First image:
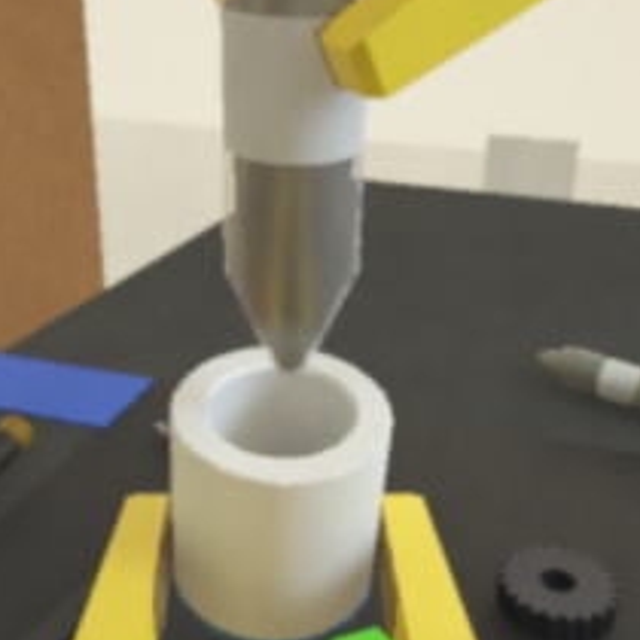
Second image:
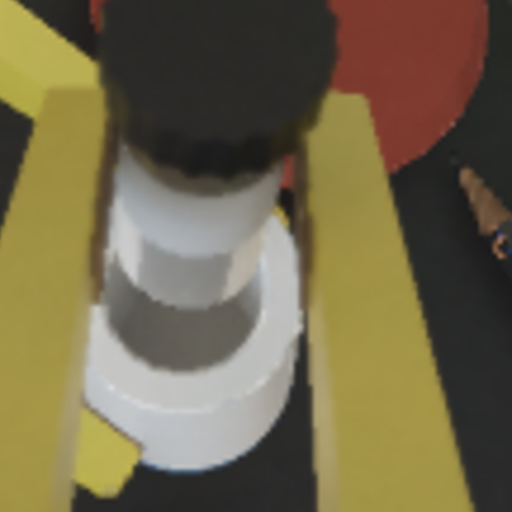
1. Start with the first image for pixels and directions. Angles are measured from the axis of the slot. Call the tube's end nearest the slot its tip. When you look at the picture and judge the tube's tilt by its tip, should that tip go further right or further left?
The tip should go further left.
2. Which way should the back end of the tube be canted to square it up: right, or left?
It should be canted right.
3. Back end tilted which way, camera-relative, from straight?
Away from the camera.
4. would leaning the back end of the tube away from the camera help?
no
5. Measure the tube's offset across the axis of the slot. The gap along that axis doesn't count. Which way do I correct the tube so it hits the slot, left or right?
left
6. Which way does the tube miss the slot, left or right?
right
